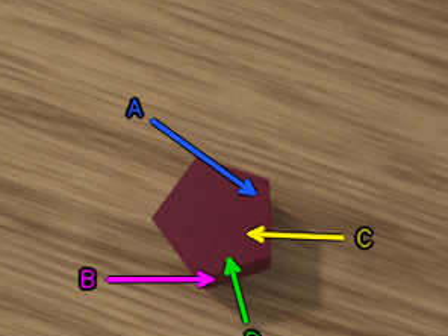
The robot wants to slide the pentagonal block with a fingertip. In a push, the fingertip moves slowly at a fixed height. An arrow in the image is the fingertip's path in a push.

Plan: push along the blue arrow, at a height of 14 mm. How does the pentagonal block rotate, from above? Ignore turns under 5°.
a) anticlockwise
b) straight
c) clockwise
c
